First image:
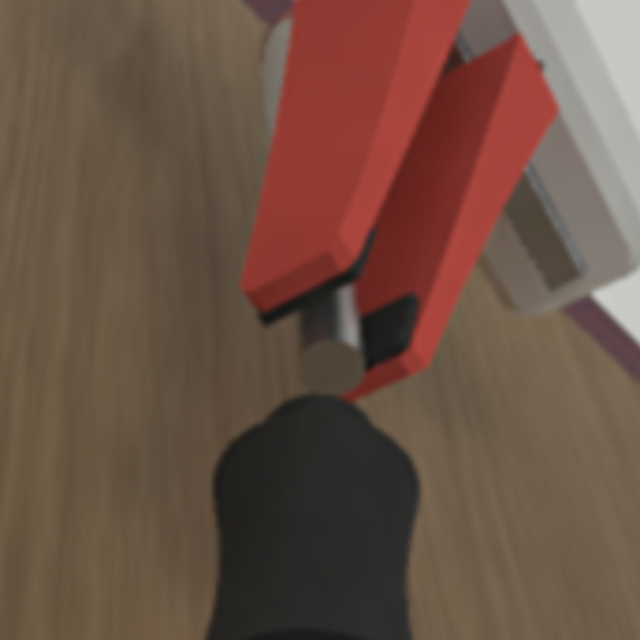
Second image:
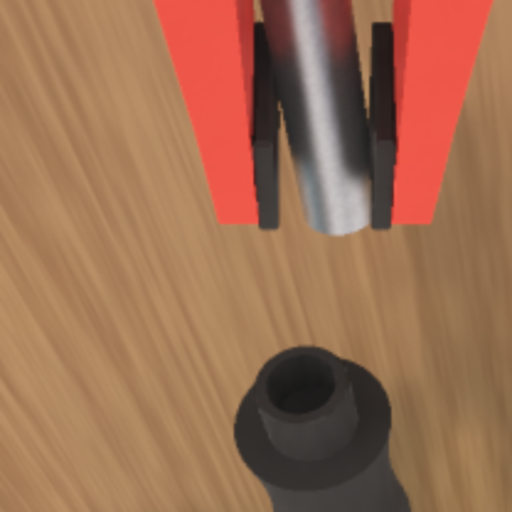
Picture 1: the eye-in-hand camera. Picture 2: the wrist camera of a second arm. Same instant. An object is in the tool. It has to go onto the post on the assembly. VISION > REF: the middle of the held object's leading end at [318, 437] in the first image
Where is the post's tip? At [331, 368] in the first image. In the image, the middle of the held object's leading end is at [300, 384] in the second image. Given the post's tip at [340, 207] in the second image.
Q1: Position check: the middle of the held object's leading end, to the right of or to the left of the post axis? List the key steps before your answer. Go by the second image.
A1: Leading end at [300, 384], post at [340, 207]
Gap along the axis ≈ 29.7 mm
Pushed straight on, it lands at [263, 230]
Its miss has a component of 79.8 px to the left
Scale that way ≈ 8.06 px/mm
Offset = 79.8 / 8.06 = 9.9 mm
Final answer: left
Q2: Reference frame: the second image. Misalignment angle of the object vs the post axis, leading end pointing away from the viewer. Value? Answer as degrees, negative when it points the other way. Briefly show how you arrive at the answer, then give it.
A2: Leading end at [300, 384]
30 mm back along its center line: [332, 485]
If it were straight, that would be at [328, 500]
The difference has a component of 13.1 px away from the viewer
At about 4.92 px/mm, that's 13.1 / 4.92 = 2.7 mm
Its tail end leans asin(2.7 / 30) = 5° that way, so its leading end points toward the viewer
Final answer: -5
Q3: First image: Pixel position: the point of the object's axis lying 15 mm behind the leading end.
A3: [315, 523]
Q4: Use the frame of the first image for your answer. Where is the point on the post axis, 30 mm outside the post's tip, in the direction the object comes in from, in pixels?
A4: [343, 500]
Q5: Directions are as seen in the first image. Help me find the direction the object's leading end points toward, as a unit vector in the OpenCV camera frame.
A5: [-0.01, -0.75, 0.66]
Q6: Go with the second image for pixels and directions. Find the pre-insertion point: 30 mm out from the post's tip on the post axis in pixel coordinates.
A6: [366, 365]
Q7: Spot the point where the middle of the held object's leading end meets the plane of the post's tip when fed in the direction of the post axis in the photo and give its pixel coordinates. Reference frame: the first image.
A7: [310, 310]
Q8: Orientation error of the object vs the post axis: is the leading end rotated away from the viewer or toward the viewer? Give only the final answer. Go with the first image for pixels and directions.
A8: toward
